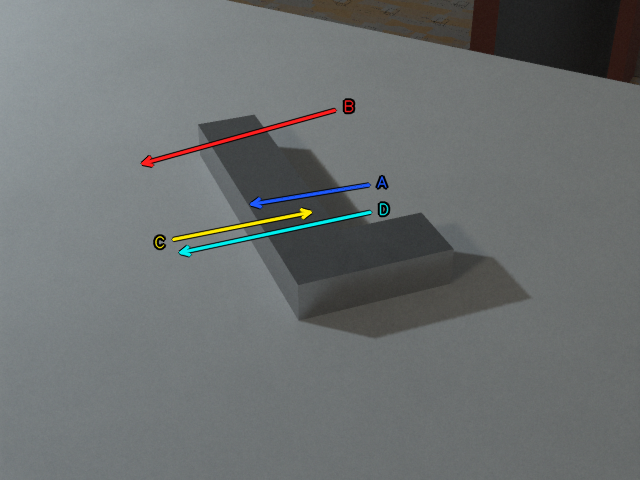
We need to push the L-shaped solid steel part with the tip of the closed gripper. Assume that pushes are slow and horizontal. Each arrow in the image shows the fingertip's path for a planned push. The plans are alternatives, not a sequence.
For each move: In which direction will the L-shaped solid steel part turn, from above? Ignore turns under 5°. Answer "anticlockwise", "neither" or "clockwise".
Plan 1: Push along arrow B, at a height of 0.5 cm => anticlockwise
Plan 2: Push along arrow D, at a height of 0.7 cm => clockwise
